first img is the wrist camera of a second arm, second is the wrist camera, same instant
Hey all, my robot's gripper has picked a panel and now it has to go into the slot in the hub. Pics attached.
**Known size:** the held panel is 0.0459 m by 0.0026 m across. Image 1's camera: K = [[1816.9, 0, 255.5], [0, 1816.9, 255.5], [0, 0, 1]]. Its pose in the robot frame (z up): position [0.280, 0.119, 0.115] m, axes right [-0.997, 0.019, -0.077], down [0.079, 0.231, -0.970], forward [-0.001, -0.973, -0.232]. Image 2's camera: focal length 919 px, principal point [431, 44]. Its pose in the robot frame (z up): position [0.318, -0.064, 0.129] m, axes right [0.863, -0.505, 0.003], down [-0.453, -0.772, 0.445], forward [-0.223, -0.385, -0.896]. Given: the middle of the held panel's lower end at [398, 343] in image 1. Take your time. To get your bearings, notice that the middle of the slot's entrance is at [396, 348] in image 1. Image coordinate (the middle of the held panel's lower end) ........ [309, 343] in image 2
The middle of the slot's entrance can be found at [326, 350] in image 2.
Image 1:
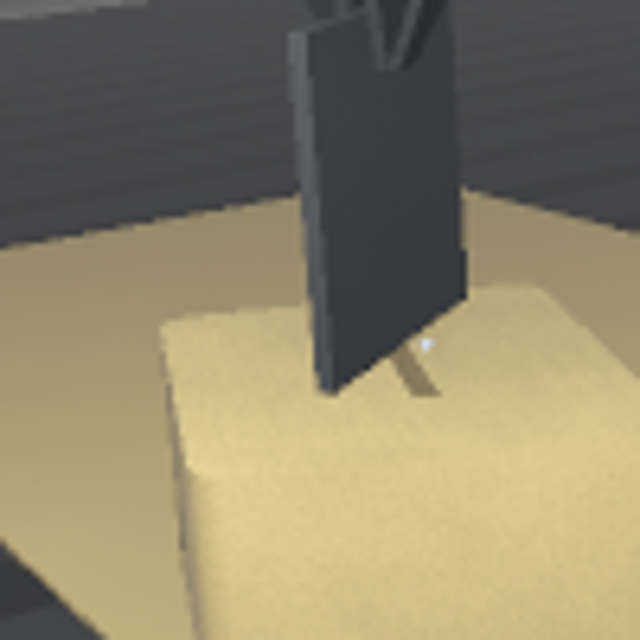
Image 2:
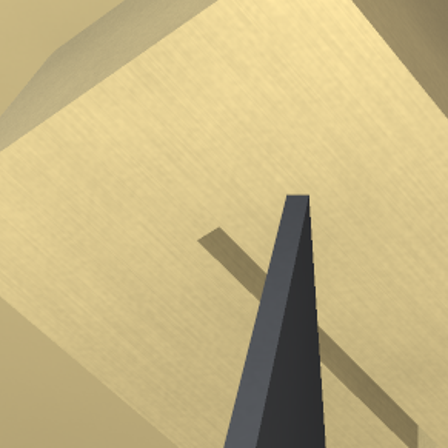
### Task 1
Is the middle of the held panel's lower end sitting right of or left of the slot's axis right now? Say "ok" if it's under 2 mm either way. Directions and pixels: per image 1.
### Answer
ok

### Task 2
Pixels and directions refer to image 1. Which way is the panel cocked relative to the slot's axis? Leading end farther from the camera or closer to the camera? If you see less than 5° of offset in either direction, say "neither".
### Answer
neither

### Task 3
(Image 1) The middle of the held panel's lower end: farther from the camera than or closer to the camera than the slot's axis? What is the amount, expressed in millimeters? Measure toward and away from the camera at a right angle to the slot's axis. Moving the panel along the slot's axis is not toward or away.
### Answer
3.5 mm closer

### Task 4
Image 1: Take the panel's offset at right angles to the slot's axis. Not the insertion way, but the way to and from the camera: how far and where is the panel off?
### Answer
3.5 mm too close to the camera

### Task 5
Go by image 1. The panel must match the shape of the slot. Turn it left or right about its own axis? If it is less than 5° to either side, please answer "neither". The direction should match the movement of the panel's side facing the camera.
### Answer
Right
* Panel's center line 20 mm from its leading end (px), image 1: [388, 208]
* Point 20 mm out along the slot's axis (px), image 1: [387, 214]
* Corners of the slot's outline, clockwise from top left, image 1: [358, 309], [381, 307], [440, 395], [413, 398]
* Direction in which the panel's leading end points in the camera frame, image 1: [0.09, 0.96, 0.25]
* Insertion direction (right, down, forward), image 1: [0.08, 0.97, 0.23]
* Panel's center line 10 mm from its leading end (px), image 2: [298, 403]
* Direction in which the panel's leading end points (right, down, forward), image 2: [0.00, -0.42, 0.91]
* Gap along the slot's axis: 1.9 mm
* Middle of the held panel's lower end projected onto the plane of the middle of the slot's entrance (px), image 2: [310, 332]
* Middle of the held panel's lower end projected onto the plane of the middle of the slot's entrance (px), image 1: [398, 355]
